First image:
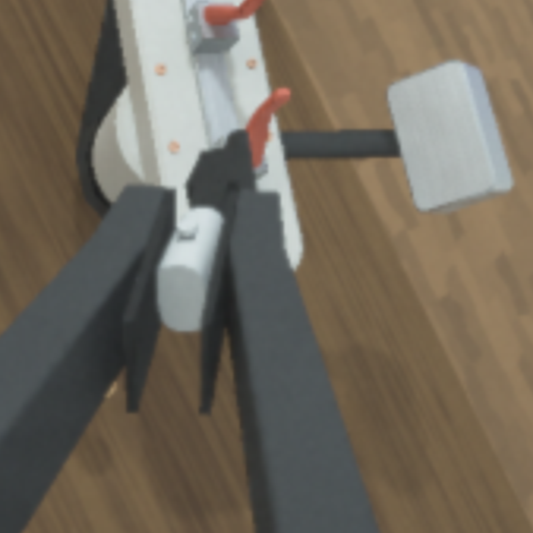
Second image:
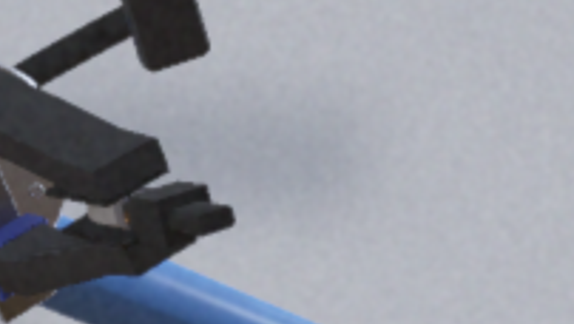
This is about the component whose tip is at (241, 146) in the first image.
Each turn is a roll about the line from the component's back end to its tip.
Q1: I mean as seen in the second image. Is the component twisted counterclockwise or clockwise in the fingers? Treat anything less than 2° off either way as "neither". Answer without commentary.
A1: clockwise
